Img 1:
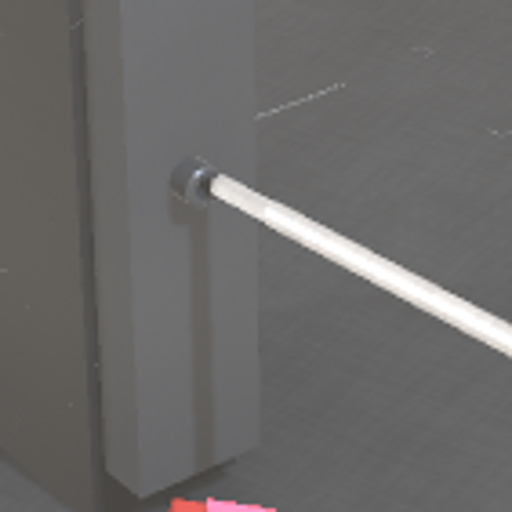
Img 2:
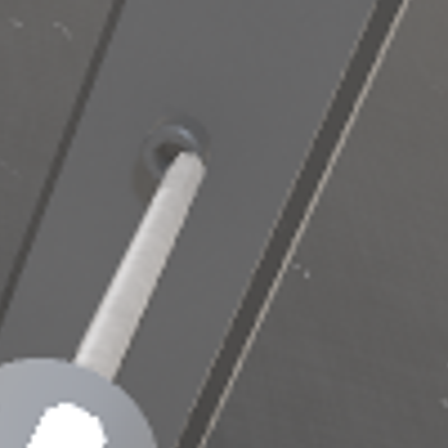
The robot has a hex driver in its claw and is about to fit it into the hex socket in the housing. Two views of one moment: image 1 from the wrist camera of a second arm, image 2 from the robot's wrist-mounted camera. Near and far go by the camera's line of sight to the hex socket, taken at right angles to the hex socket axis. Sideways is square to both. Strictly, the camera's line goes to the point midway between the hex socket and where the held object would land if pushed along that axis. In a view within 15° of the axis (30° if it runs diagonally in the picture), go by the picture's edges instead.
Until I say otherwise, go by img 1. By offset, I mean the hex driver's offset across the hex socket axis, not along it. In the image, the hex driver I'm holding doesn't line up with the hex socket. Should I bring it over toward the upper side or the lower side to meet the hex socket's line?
lower
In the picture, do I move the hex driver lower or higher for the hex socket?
Move it lower in the picture.
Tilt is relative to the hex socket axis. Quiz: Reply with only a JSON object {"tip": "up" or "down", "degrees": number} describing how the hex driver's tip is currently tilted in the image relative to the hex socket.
{"tip": "down", "degrees": 3}
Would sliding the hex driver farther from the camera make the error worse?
Yes
